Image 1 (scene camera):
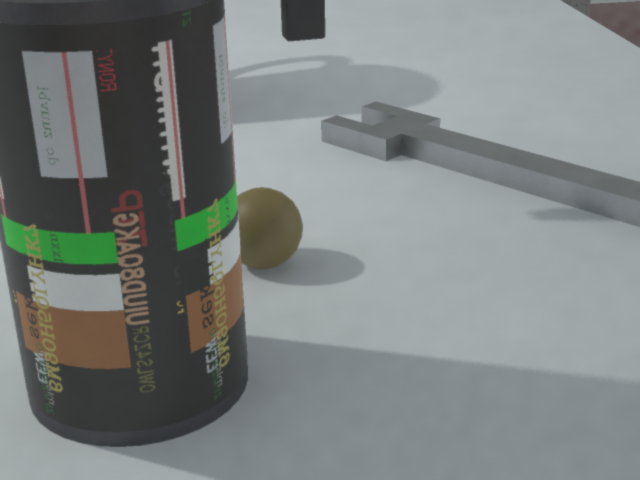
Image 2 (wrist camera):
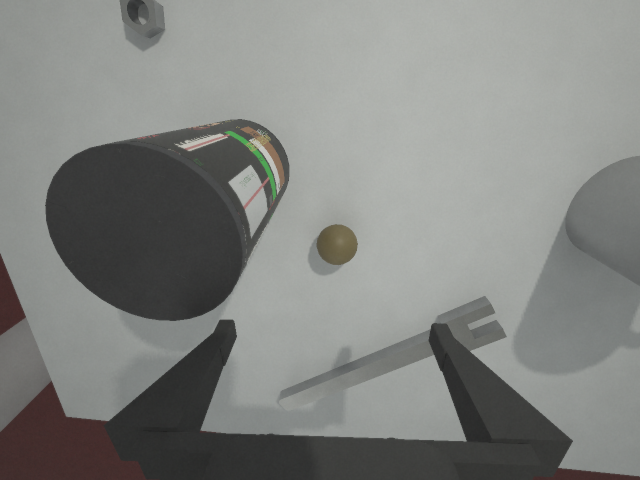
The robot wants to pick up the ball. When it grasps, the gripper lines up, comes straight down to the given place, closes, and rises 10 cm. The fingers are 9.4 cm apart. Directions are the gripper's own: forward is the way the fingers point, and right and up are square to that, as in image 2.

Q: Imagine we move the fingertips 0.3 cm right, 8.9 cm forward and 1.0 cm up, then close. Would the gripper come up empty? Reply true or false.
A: false
